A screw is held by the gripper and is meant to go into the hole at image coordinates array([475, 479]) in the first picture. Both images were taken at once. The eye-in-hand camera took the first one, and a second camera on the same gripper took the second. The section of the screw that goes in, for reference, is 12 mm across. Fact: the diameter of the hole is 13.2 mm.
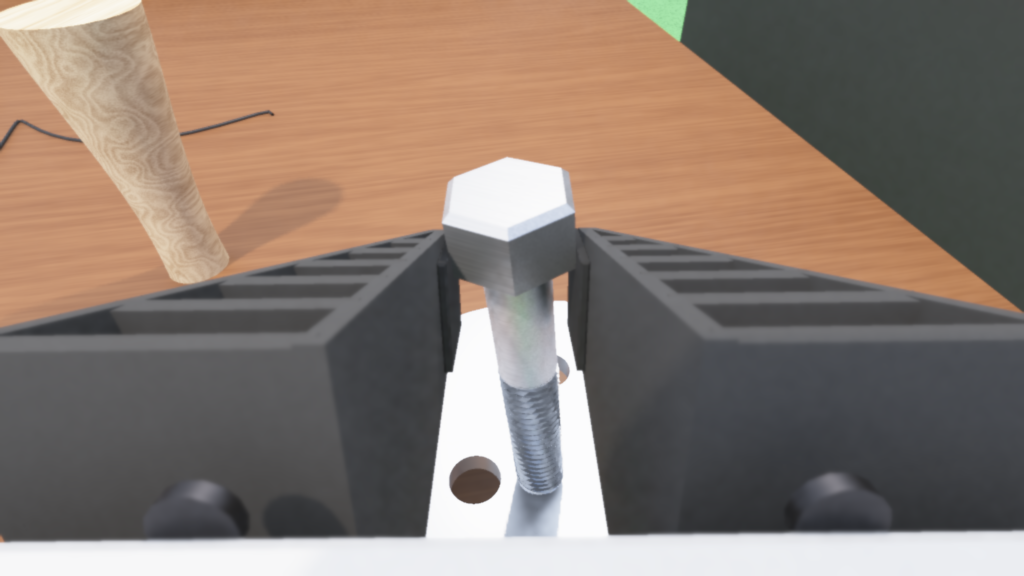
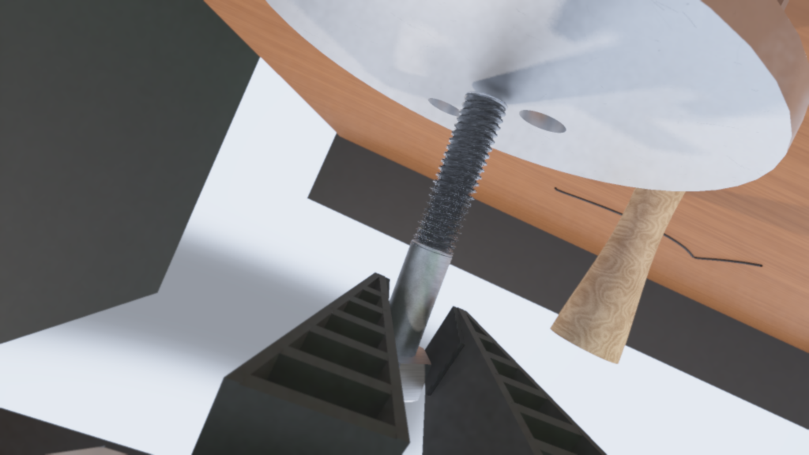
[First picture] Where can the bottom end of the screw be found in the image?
(540, 473)

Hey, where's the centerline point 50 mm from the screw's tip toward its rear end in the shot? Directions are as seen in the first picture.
(523, 333)

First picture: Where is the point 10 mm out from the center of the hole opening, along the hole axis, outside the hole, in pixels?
(472, 457)

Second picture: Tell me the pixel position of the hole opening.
(542, 121)

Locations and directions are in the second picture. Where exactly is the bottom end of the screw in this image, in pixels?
(487, 100)

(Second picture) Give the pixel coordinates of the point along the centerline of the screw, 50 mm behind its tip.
(420, 279)

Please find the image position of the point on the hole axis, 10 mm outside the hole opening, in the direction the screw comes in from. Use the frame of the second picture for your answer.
(525, 156)

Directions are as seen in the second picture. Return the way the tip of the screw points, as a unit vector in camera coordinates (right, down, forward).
[0.34, -0.94, -0.06]

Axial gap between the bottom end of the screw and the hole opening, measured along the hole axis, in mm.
1.7 mm

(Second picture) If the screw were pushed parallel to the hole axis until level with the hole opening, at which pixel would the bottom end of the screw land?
(489, 94)

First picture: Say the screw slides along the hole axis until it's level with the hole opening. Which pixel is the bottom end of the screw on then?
(540, 476)

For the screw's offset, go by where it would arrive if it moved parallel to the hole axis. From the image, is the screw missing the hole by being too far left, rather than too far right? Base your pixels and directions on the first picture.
No

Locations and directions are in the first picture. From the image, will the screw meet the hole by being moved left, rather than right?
Yes

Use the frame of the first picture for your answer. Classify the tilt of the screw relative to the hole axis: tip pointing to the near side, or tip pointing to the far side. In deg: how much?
0°

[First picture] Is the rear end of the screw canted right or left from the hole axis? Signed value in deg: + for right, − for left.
-5

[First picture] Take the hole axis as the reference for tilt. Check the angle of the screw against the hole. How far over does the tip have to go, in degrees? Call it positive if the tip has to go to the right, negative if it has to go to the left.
-5°
